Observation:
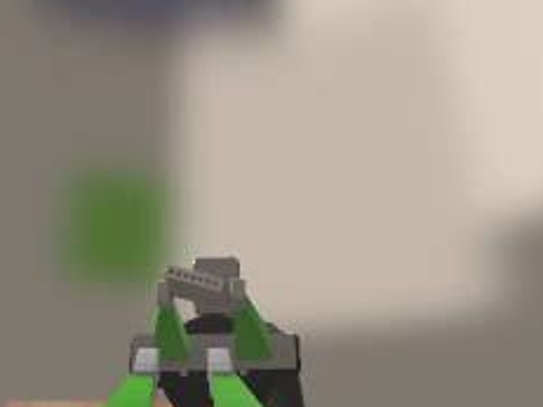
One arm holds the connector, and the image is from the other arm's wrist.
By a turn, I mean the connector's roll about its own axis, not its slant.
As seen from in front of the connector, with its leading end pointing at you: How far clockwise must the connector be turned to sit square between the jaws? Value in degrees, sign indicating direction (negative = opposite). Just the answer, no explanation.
-20
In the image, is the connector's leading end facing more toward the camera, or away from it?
toward
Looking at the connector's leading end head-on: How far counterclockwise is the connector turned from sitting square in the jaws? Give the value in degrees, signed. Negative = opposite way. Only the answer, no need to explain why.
-20
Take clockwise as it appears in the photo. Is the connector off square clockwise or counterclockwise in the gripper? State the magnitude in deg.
20° clockwise
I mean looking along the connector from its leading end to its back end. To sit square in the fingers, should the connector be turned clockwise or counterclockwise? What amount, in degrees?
20° counterclockwise
